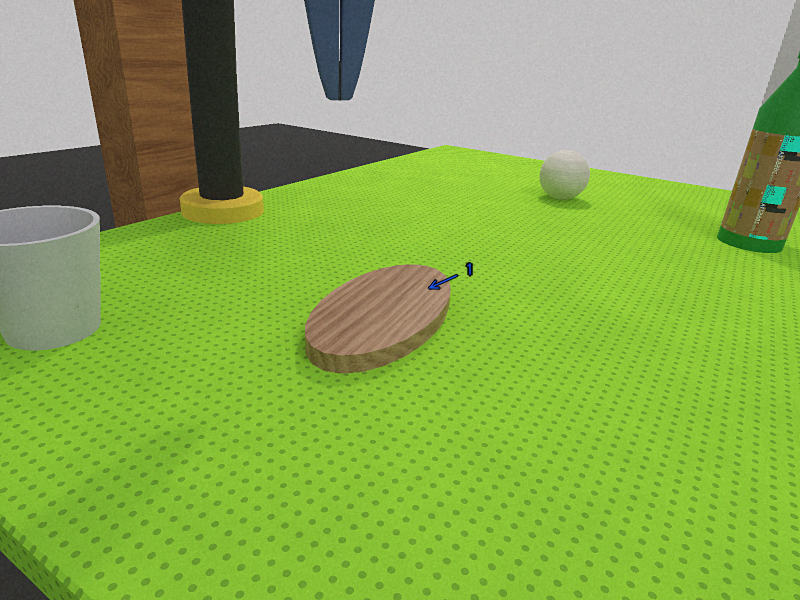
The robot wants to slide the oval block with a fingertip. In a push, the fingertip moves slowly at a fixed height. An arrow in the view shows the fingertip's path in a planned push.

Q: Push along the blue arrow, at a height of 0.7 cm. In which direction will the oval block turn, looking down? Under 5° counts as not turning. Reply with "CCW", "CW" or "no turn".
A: no turn
